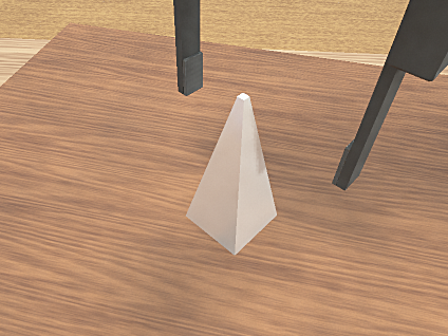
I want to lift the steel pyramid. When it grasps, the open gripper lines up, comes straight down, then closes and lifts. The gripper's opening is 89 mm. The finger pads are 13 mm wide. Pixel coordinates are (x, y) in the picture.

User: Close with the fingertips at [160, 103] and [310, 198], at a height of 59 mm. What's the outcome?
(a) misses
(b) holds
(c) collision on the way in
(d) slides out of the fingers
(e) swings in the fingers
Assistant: b
